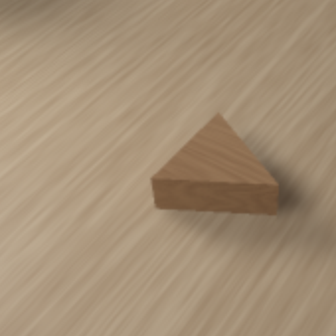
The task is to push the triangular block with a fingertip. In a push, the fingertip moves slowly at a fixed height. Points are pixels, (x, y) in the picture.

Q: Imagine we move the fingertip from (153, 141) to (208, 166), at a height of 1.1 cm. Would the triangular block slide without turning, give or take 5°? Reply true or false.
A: true

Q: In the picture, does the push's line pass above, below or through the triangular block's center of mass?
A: Through it

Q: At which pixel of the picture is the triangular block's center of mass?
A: (216, 172)

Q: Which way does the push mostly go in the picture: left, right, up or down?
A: right
